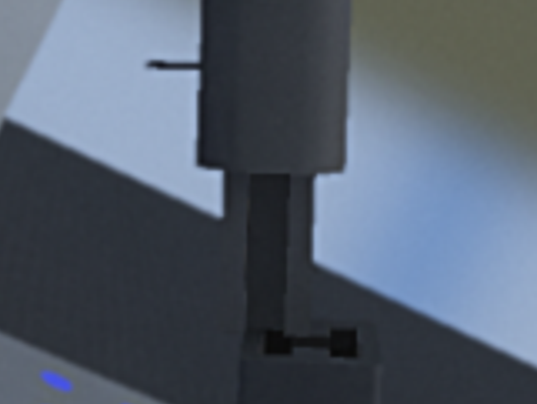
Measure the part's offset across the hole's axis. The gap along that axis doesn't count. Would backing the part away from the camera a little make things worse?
Yes
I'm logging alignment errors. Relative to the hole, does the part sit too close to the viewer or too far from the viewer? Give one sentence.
It sits too far from the viewer.
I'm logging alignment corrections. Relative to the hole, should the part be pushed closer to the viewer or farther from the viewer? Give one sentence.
It should be pushed closer to the viewer.
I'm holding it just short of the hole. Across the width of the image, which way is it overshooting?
To the left.
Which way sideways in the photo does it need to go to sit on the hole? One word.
right
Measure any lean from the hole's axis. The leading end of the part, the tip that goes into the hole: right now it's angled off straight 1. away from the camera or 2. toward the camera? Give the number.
2
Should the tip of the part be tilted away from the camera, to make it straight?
Yes
